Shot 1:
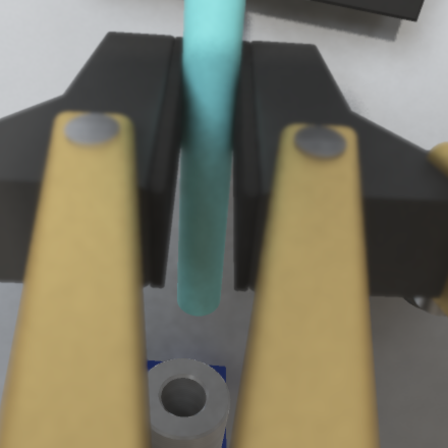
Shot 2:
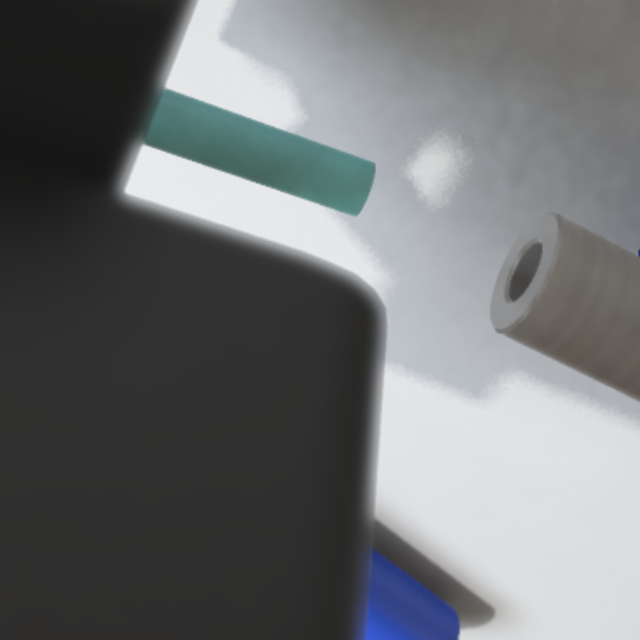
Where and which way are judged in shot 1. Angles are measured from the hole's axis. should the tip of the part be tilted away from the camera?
no

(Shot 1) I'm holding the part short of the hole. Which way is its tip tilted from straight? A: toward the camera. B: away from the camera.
B

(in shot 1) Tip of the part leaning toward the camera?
No

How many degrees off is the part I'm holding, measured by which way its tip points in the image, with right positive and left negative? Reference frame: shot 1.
3.8°

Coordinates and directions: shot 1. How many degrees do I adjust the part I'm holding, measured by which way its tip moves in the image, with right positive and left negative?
-3.8°

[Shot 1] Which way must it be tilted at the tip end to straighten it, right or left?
left
